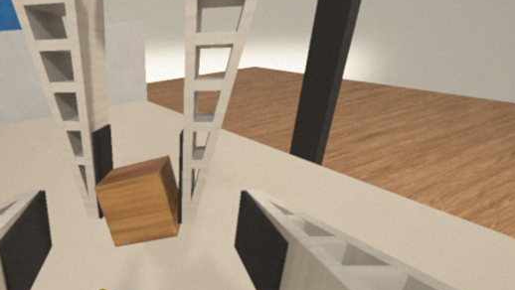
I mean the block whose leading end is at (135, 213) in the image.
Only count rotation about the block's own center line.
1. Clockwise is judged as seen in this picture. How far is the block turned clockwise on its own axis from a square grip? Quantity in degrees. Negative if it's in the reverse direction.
-15
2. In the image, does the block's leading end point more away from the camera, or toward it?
toward
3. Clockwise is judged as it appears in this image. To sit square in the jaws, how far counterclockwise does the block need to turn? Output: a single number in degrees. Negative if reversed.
-15
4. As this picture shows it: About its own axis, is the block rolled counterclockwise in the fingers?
yes
